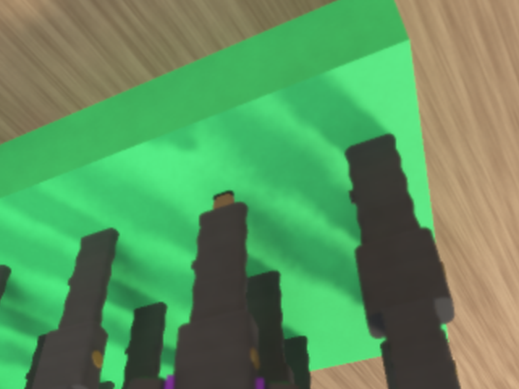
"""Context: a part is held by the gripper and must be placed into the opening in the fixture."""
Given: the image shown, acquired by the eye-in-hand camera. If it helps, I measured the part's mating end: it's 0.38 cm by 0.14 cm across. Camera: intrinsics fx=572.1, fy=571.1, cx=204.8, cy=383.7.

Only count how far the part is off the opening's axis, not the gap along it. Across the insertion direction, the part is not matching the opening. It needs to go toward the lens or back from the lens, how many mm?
Back from the lens, 5 mm.
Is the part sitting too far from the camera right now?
No
